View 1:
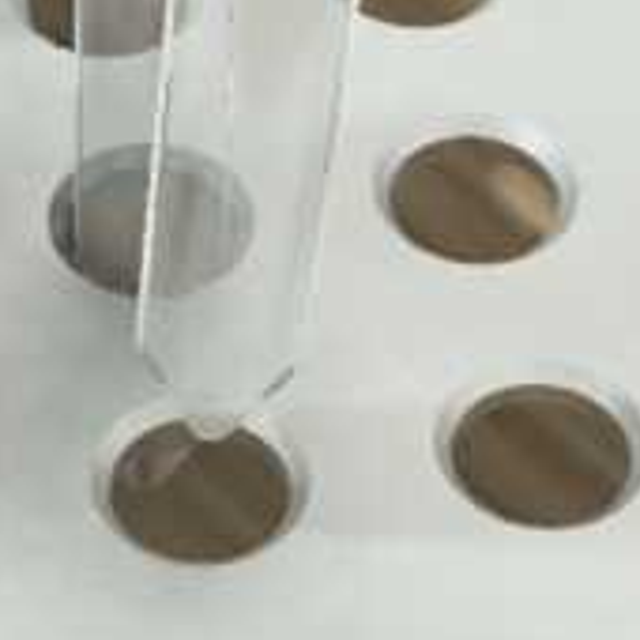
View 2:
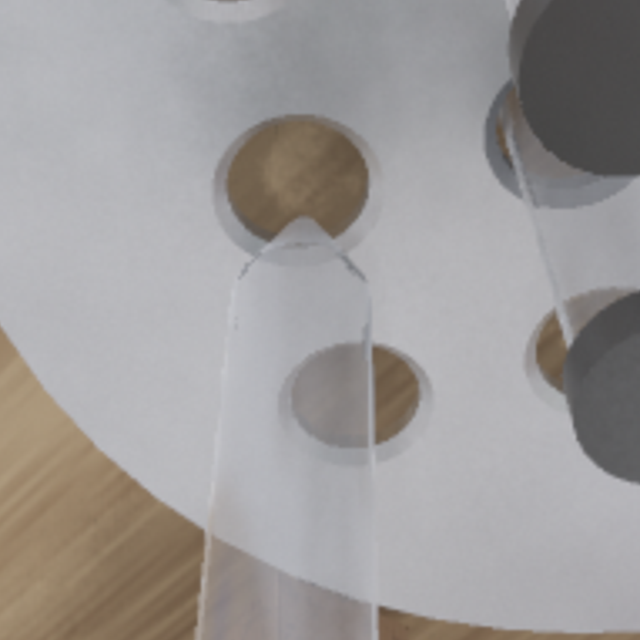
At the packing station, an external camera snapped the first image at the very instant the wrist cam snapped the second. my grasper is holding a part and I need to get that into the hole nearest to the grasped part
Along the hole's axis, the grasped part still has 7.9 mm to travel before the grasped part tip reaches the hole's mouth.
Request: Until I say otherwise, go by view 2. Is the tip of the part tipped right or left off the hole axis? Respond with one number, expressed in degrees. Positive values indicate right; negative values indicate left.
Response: +3
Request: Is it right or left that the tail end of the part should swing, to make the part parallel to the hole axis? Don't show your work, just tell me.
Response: right
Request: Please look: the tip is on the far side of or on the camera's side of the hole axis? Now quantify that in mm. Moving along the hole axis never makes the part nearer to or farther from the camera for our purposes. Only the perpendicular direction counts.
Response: 1 mm to the far side
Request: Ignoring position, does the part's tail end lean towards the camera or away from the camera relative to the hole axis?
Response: away
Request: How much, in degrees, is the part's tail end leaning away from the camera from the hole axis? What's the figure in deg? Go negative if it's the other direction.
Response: +3
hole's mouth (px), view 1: x=200, y=478
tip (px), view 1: x=210, y=424
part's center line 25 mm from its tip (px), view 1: x=230, y=265
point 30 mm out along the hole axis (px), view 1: x=208, y=276
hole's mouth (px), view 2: x=298, y=193
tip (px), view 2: x=304, y=231
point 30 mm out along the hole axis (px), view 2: x=306, y=331
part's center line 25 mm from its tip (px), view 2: x=298, y=362
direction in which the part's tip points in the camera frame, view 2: [0.04, -0.63, 0.77]
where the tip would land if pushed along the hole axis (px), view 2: x=302, y=198
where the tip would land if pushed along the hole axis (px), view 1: x=208, y=475
